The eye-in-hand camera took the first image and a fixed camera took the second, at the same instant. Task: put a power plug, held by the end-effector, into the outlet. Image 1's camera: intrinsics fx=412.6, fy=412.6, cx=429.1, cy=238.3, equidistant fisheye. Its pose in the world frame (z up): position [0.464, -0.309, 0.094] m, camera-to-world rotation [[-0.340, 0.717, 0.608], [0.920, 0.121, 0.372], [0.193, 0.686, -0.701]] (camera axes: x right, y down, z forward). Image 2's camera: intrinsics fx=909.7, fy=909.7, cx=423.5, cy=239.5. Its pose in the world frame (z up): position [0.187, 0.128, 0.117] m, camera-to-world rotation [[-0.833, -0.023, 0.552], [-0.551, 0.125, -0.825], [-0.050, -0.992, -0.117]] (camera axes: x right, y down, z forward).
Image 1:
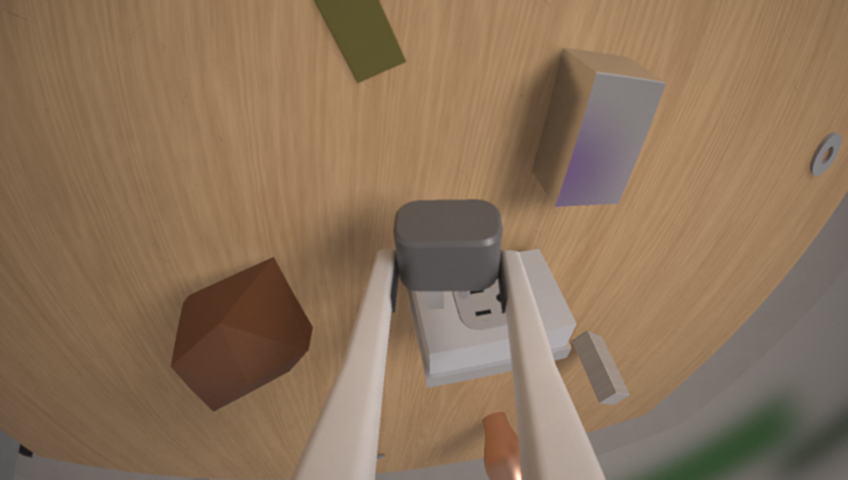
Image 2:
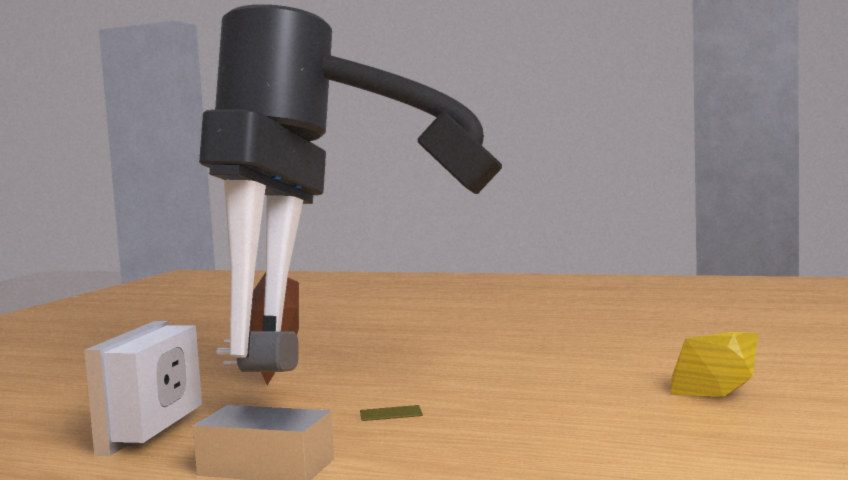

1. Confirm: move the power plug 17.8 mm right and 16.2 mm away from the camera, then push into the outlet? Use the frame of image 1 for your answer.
Not yet. Swing the power plug's tail end 2.3° right, pivoting on its leading end. Roll it 12.6° counterclockwise, as seen from its tail end. Then make that move, and guide it straight in.

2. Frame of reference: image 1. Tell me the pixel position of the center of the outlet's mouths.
(490, 299)

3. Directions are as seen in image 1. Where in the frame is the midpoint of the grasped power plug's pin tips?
(449, 295)

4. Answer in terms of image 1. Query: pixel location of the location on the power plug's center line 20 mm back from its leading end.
(448, 262)

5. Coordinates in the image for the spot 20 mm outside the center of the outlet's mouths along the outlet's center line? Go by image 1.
(495, 271)

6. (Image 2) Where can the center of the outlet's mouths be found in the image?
(171, 376)

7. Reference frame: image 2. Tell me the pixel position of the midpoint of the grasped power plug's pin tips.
(222, 351)

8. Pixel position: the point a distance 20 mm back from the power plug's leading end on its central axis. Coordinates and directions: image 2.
(254, 351)

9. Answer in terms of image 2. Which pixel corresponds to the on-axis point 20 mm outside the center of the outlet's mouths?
(204, 377)

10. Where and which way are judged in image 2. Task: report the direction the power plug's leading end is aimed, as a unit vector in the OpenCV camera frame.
[-0.98, 0.03, 0.19]

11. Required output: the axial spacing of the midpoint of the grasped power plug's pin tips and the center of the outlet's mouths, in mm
21.1

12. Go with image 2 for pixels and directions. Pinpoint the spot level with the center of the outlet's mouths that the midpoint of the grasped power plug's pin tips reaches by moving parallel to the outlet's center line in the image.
(189, 351)

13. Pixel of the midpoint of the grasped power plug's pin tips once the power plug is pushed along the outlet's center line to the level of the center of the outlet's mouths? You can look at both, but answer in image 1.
(447, 324)

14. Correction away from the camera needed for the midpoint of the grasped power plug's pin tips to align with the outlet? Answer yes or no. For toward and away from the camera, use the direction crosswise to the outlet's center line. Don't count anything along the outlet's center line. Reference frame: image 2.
No
